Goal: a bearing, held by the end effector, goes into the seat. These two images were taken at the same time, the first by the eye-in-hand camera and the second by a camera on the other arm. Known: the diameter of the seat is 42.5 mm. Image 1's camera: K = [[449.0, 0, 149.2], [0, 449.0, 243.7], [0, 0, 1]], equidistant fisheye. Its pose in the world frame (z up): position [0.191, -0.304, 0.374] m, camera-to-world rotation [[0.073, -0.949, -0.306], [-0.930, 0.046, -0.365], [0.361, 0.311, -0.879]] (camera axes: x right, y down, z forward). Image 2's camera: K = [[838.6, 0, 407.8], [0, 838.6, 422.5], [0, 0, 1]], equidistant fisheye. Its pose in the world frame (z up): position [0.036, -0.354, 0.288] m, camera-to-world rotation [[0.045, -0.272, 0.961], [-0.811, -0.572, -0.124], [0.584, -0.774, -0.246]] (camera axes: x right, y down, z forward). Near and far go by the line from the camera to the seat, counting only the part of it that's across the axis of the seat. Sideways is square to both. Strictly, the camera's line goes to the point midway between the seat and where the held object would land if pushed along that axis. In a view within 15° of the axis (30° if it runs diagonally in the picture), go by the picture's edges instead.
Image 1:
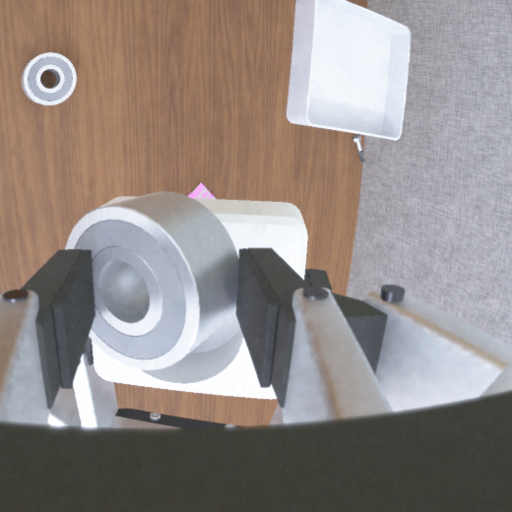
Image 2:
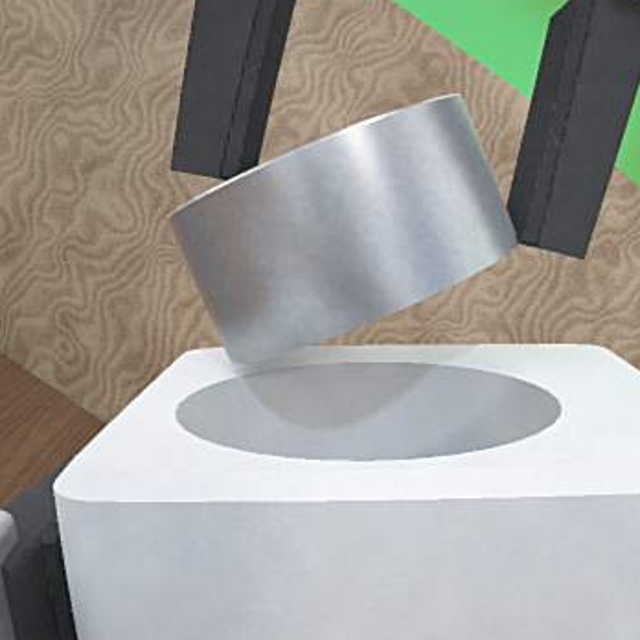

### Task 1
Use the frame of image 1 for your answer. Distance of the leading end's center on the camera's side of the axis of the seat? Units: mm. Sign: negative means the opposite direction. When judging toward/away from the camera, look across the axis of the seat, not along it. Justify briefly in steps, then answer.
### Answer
Image 1: leading end at (171, 267), seat at (175, 326)
Image 2: leading end at (372, 295), seat at (368, 400)
Let g be the gap along the axis, d the offset away from image 1's camera, and s the offset to the right in image 1
s ≈ -8.8 mm
In image 1 it looks -14.3 mm out along the axis: 0.49 g + 0.87 d + 0.06 s = -14.3
In image 2 it looks 14.1 mm out along the axis: 0.97 g - 0.22 d - 0.1 s = 14.1
Solving: g = 8.9 mm, d = -20.8 mm
=> 20.8
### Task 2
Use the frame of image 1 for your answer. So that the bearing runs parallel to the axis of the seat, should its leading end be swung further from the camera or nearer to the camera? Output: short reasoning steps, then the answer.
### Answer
Leading end at (171, 267)
20 mm back along its center line: (124, 291)
If it were straight, that would be at (153, 295)
The difference has a component of 12.6 px further from the camera
At about 3.77 px/mm, that's 12.6 / 3.77 = 3.3 mm
Its rear end leans asin(3.3 / 20) = 9° that way, so its leading end points nearer to the camera
=> Further
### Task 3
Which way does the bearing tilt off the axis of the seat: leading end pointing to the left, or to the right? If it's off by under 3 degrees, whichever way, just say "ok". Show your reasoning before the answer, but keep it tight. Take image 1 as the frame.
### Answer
Leading end at (171, 267)
20 mm back along its center line: (124, 291)
If it were straight, that would be at (153, 295)
The difference has a component of 28.6 px to the left
At about 4.24 px/mm, that's 28.6 / 4.24 = 6.7 mm
Its rear end leans asin(6.7 / 20) = 20° that way, so its leading end points to the right
=> Right
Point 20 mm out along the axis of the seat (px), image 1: (160, 359)
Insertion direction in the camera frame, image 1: [0.25, -0.28, 0.93]
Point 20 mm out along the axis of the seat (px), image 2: (366, 217)
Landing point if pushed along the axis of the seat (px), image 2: (372, 359)
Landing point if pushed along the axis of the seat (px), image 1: (177, 257)
